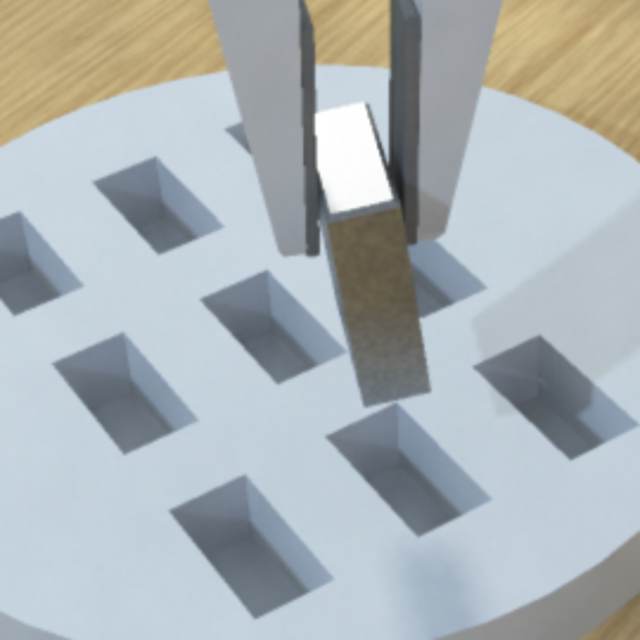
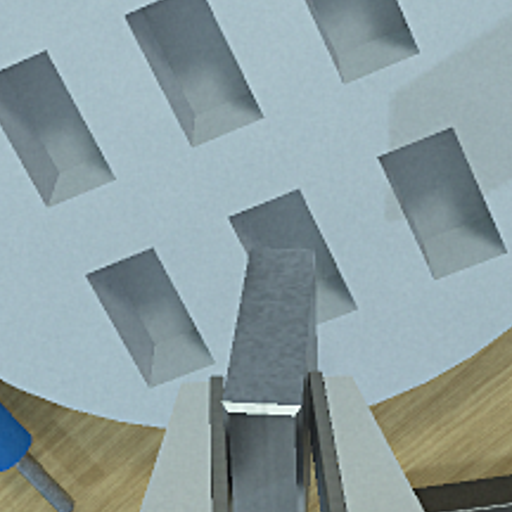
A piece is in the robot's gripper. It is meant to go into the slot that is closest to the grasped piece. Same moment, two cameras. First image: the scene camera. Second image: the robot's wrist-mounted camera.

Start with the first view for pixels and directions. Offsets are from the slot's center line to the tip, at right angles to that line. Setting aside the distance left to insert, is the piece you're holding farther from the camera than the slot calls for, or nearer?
Farther

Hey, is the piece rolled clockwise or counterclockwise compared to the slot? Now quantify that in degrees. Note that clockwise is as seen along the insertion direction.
clockwise, 22°

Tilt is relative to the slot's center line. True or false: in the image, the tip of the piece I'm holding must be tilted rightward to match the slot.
False

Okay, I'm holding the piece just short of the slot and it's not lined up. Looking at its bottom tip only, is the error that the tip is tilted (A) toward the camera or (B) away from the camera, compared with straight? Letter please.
B

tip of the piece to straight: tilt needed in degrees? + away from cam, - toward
-3°

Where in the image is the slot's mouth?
(407, 467)

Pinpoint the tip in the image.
(383, 350)

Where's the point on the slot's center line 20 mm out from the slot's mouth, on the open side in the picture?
(403, 375)

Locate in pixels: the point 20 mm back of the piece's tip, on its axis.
(365, 255)

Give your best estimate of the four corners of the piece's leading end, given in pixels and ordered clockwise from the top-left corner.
(343, 309), (397, 296), (425, 393), (369, 406)

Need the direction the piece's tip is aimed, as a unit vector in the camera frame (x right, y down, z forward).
[0.16, 0.67, 0.73]

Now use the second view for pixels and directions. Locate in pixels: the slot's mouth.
(293, 263)

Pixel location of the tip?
(284, 307)

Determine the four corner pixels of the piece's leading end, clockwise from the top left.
(256, 249), (310, 251), (312, 363), (261, 361)

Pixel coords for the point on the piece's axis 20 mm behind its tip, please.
(275, 387)

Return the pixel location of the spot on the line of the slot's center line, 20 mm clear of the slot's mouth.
(298, 326)

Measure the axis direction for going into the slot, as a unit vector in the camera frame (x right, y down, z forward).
[0.04, -0.32, 0.95]

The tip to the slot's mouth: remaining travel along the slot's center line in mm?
21.5 mm

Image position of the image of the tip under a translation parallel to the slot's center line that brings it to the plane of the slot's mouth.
(280, 241)

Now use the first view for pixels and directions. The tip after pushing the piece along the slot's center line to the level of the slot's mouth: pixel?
(387, 449)

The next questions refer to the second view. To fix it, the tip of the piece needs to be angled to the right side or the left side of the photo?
It needs to be angled to the left side.

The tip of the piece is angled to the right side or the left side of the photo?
It is angled to the right side.
